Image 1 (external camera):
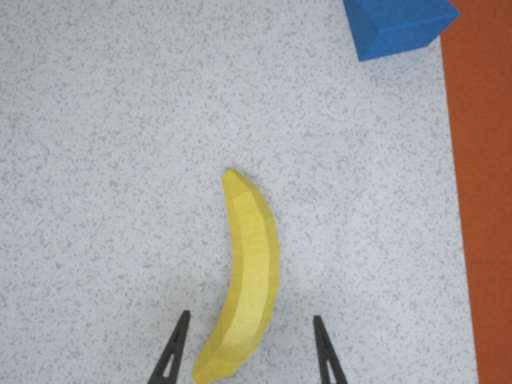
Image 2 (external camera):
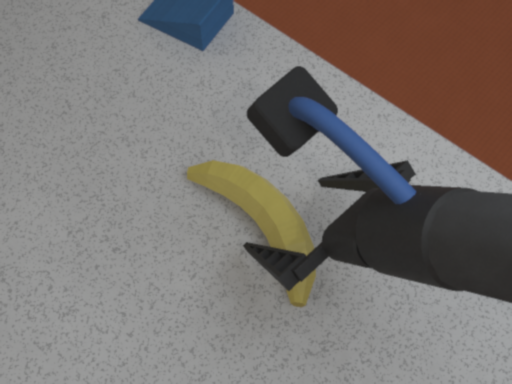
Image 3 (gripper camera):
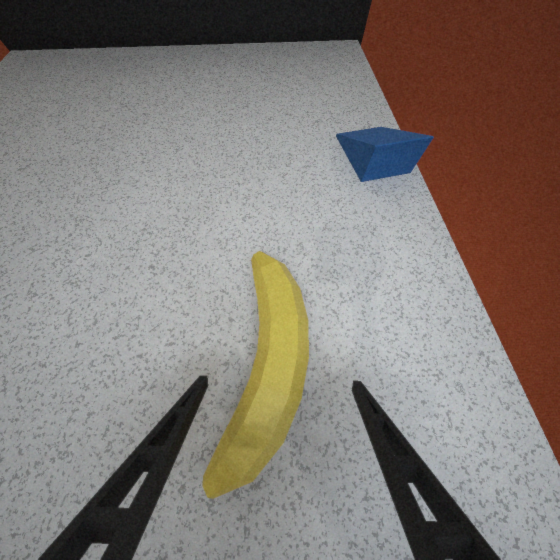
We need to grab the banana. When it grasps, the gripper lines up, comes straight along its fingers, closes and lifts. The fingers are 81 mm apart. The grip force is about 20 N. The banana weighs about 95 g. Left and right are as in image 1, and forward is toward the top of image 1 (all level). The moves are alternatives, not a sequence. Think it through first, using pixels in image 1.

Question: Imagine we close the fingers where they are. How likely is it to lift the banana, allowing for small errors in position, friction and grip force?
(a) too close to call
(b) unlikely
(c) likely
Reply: Open fingertips: [190, 313] and [313, 317]
Their height above the table: 33 mm
Way in: clear.
Between the pads: nothing. They close 1 mm to the side of it.
Answer: b

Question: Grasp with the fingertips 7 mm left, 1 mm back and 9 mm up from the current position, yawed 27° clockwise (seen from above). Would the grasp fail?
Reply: Open fingertips: [185, 289] and [298, 353]
Their height above the table: 42 mm
Way in: clear.
Between the pads: nothing. They close 12 mm short of it.
Answer: Yes.

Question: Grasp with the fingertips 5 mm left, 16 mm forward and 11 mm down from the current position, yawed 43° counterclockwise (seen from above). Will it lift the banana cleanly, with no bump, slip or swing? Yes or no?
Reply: Open fingertips: [200, 324] and [287, 247]
Their height above the table: 22 mm
Way in: clear.
The fingers overlap it by 14 mm from their tips.
They meet a corner or a slope.
That's too steep for friction to hold.
Answer: No

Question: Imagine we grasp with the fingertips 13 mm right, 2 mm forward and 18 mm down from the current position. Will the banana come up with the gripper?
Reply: Open fingertips: [213, 301] and [325, 305]
Their height above the table: 15 mm
Way in: clear.
The fingers overlap it by 22 mm from their tips.
Width at the pads: 34 mm
Once gripped, the pads press on it head-on.
Weight: about 95 g
Center of mass: [244, 280]
The pads can hold that.
Answer: Yes.

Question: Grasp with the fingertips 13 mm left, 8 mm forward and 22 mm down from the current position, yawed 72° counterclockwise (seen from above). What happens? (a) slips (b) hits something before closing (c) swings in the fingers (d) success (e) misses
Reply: Open fingertips: [215, 347] and [253, 241]
Their height above the table: 11 mm
Way in: a finger hits the banana at [233, 366].
Answer: b

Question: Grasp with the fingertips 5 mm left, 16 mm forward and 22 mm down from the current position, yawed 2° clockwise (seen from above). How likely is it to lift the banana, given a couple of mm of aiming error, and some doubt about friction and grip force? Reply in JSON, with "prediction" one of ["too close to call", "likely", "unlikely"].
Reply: Open fingertips: [191, 278] and [300, 285]
Their height above the table: 11 mm
Way in: clear.
The fingers overlap it by 28 mm from their tips.
Width at the pads: 36 mm
Once gripped, the pads press on it about 5° from head-on.
Weight: about 95 g
Center of mass: [244, 280]
The pads can hold that.
Answer: {"prediction": "likely"}
